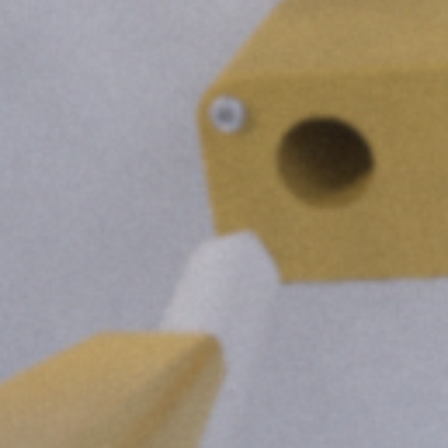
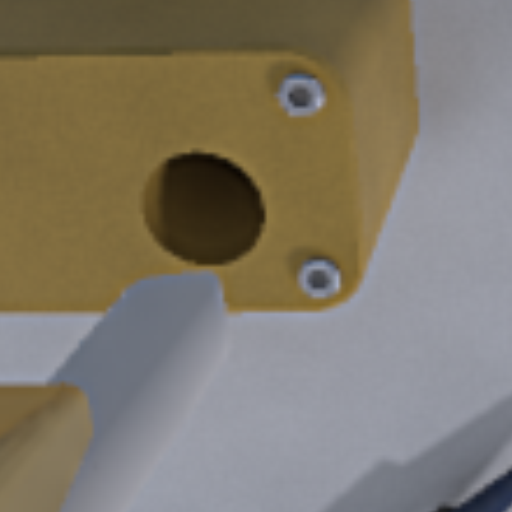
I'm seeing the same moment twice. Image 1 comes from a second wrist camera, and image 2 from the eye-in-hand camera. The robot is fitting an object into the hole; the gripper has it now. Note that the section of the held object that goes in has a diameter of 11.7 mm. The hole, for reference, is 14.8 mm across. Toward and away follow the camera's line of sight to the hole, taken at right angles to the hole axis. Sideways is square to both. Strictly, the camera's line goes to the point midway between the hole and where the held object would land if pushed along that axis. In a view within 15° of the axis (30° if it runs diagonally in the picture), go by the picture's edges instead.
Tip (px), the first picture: x=247, y=241
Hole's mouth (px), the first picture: x=325, y=163
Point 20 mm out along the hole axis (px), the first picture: x=299, y=221
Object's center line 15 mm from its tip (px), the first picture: x=226, y=298
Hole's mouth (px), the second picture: x=203, y=209
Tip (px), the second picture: x=207, y=283
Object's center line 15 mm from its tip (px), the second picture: x=155, y=352
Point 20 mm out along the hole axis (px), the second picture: x=152, y=284
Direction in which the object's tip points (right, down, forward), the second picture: [0.10, -0.37, 0.92]
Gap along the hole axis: 22.7 mm
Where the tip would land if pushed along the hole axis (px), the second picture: x=258, y=198
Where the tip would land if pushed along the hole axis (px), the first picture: x=281, y=173
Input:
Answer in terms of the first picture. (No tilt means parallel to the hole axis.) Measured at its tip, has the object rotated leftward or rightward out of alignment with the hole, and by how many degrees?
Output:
Leftward, 3°
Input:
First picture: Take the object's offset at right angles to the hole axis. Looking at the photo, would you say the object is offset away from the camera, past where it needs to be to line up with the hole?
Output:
Yes
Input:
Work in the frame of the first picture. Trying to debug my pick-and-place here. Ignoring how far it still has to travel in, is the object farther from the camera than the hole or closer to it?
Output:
Farther
